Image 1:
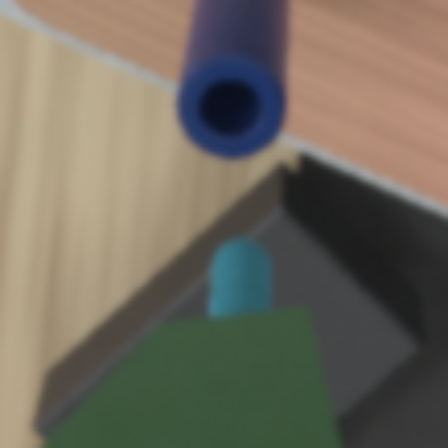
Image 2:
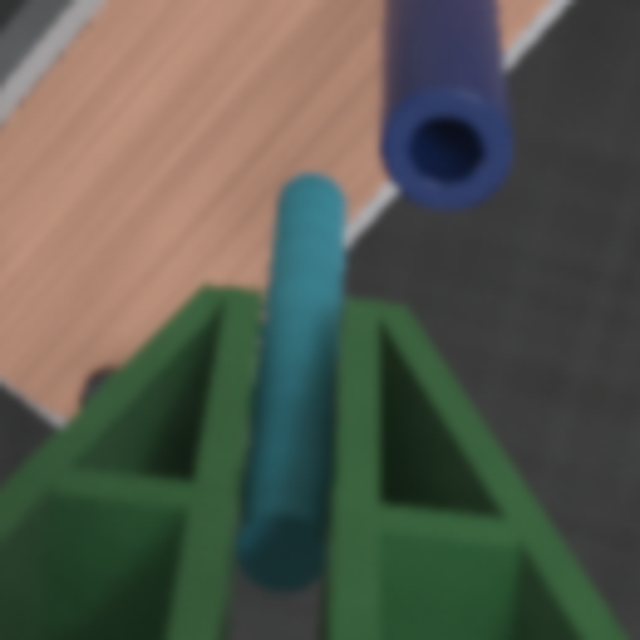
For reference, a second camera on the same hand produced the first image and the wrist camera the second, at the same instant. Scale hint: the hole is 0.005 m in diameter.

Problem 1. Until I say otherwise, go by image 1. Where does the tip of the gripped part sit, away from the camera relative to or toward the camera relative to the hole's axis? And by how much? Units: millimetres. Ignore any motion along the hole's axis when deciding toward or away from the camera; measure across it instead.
8.5 mm away

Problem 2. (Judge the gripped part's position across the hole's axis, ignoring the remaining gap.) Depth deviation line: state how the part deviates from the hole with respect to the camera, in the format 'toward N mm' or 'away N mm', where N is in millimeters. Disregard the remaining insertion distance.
away 8.5 mm

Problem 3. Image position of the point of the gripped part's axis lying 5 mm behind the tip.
(241, 298)

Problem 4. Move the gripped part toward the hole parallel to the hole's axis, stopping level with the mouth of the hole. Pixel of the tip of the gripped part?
(246, 209)

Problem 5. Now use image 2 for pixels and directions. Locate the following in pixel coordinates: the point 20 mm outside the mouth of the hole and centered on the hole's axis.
(451, 308)

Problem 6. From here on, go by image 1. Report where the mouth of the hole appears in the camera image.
(230, 109)

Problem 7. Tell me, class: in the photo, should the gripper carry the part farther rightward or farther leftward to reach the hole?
It should carry it farther leftward.

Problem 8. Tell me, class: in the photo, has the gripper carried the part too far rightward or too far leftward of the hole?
It has carried it too far rightward.

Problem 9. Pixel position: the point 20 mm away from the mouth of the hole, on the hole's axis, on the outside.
(218, 222)

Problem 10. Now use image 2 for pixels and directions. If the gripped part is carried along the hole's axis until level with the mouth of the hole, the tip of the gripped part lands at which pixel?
(317, 135)

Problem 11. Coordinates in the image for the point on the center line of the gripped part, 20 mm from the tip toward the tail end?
(295, 388)

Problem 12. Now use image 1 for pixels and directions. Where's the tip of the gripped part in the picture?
(241, 266)

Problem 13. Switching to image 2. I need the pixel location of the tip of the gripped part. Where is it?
(311, 204)

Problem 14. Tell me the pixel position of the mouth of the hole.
(446, 151)

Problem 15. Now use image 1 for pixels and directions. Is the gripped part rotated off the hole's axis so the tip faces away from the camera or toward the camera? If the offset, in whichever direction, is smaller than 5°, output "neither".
neither

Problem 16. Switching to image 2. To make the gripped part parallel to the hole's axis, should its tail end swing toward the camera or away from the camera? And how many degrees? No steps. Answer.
1.3° toward

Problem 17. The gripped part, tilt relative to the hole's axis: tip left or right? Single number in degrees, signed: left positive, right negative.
-0.1
